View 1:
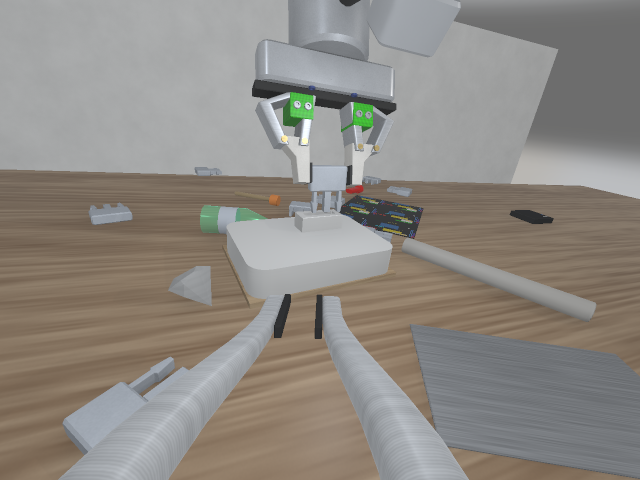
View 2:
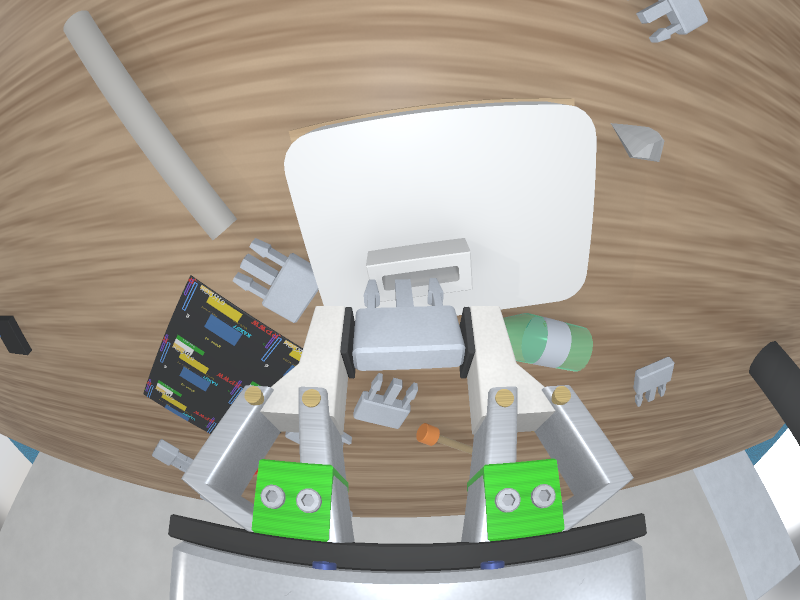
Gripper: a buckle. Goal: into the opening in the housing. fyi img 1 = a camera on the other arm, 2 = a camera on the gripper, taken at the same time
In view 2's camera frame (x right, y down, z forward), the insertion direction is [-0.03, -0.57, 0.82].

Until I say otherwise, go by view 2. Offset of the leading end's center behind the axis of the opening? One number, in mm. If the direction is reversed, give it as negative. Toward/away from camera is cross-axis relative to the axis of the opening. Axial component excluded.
+2

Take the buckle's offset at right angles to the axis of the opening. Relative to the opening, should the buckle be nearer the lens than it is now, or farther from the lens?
Nearer

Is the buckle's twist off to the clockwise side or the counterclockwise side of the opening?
clockwise

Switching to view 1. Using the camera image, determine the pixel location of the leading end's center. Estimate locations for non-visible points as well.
[325, 211]

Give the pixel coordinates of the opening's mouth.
[319, 213]

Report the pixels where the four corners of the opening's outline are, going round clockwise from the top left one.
[302, 213], [331, 211], [335, 213], [305, 215]

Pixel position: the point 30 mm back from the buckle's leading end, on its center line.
[327, 175]

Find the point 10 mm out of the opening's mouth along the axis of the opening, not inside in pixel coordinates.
[320, 201]

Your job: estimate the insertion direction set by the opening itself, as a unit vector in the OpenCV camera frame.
[-0.10, 0.91, 0.39]

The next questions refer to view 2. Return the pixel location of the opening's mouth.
[421, 278]

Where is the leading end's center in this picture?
[402, 285]

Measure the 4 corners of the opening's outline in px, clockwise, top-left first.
[381, 276], [458, 265], [459, 280], [384, 291]

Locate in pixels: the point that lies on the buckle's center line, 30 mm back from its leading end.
[407, 342]

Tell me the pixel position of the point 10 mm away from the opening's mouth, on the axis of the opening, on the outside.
[422, 293]

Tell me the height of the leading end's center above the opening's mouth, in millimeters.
1 mm

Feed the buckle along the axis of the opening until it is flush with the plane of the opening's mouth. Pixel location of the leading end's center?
[402, 284]

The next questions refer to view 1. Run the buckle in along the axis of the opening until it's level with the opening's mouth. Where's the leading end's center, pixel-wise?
[325, 212]

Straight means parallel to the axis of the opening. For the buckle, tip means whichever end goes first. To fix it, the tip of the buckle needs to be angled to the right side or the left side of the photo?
It needs to be angled to the left side.

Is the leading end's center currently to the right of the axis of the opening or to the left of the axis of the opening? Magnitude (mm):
right, 5 mm

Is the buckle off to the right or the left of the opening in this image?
The right
